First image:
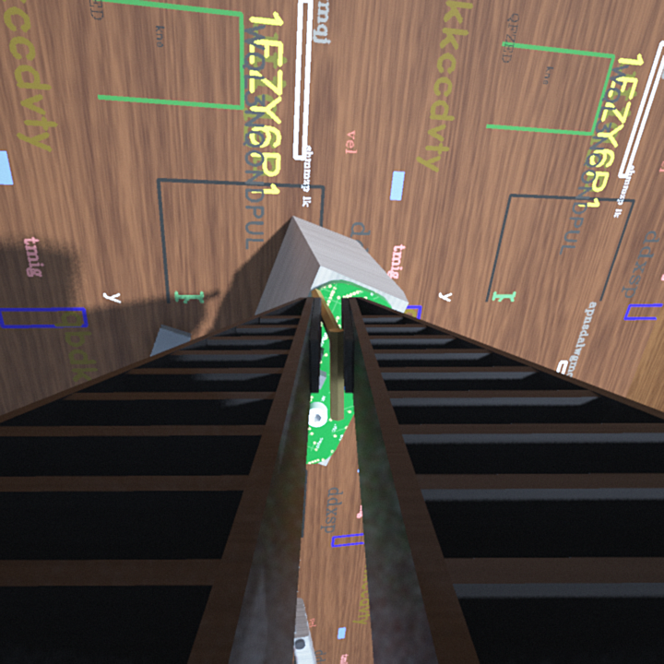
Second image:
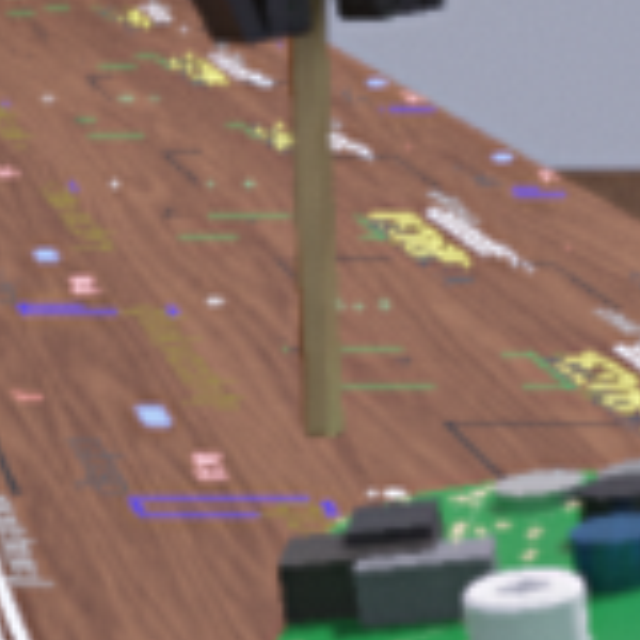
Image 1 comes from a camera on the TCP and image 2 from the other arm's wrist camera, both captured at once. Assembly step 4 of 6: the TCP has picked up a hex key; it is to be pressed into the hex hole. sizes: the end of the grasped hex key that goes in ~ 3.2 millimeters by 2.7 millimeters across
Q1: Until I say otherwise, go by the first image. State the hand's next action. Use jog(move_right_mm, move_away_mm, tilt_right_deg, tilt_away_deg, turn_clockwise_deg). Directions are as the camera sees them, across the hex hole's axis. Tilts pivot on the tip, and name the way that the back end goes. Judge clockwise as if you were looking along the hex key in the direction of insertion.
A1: jog(4.4, 44.4, -7, 7, 23)
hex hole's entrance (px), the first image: (316, 418)
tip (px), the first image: (315, 293)
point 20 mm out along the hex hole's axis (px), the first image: (313, 452)
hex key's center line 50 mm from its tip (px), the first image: (336, 337)
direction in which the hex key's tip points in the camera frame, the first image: [-0.11, -0.27, 0.96]
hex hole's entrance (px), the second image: (521, 586)
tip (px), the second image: (323, 435)
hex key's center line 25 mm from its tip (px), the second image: (310, 105)
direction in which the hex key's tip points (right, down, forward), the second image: [0.07, 0.98, 0.17]
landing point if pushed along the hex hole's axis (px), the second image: (326, 455)
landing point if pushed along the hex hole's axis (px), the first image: (315, 292)
